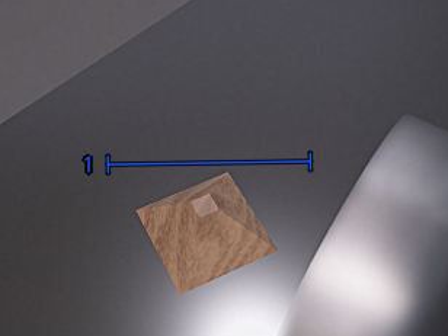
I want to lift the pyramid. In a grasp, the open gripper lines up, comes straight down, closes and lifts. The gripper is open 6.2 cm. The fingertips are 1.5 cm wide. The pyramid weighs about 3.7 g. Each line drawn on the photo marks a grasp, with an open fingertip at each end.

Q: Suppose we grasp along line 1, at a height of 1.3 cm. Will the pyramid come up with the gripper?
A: No.
